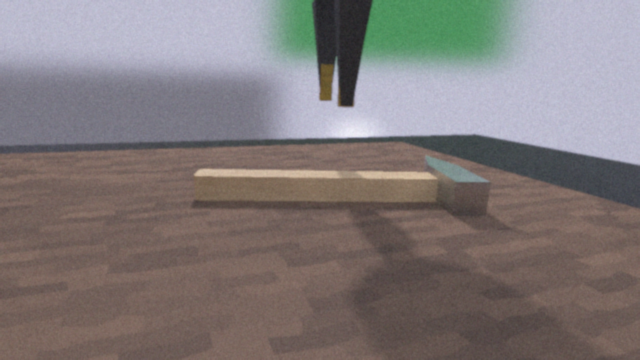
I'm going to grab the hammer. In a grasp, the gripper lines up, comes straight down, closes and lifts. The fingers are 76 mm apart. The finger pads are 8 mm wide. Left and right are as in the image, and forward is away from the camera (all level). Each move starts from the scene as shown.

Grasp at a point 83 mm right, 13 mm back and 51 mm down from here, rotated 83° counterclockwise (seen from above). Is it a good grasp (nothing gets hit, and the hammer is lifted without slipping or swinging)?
Yes.

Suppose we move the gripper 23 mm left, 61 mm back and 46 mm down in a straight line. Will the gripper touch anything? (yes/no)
no

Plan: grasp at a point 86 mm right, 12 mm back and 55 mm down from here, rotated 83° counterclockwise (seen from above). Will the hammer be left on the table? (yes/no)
no

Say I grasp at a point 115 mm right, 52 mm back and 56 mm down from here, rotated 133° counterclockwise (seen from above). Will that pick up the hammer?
No

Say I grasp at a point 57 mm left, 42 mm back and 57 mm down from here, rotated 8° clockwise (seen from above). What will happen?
It swings in the fingers, since they grip too far from its center of mass.

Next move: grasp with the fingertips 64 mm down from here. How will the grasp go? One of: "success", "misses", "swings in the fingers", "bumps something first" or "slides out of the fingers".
bumps something first

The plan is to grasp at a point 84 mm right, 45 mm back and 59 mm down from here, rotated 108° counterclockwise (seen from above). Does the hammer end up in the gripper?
Yes.
